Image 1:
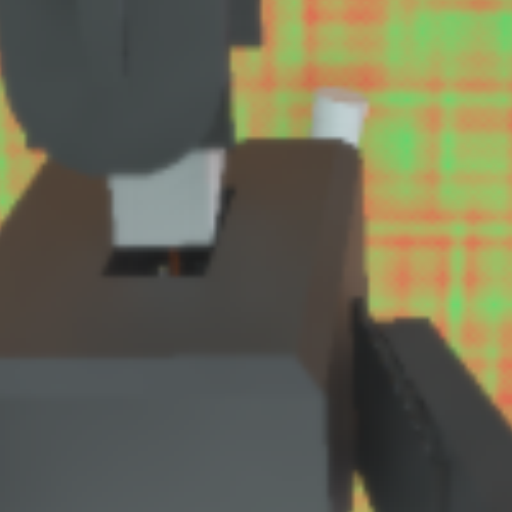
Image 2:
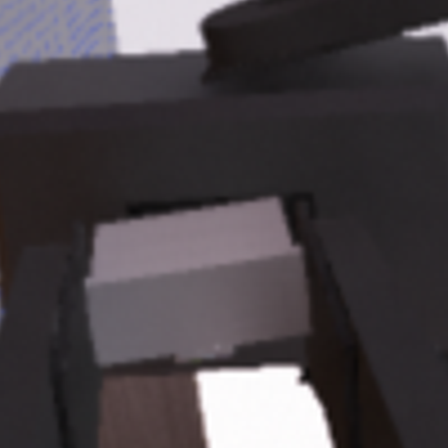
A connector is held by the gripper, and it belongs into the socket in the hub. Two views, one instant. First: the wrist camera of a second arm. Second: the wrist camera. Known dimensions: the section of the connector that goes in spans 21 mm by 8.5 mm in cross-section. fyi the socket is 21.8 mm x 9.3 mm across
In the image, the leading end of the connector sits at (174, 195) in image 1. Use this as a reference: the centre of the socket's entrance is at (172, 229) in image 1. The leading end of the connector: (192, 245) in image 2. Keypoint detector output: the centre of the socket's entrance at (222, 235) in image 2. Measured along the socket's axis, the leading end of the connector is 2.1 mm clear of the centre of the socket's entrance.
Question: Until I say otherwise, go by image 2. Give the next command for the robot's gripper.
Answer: Tilt the connector's rear end 5° left and 3° away from the camera, pivoting on its leading end. Roll it 4° clockwise, as seen from its rear end. Shift the connector 3 mm right and 1 mm towards the camera. Then push it straight in.
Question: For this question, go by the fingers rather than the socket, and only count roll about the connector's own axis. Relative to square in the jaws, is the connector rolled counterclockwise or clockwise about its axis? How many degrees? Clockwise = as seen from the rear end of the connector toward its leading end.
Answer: Counterclockwise, 4°
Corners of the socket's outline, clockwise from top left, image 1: (143, 189), (236, 187), (205, 275), (99, 277)
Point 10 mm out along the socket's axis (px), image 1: (162, 126)
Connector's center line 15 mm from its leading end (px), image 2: (197, 293)
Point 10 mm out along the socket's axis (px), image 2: (218, 269)
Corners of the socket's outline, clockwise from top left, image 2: (126, 203), (314, 192), (318, 266), (134, 276)
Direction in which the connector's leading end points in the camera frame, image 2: [-0.08, -0.27, 0.96]
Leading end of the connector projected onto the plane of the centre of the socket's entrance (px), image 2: (193, 238)
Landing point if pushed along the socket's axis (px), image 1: (176, 216)
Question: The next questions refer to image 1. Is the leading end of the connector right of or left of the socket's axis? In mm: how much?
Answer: 0 mm
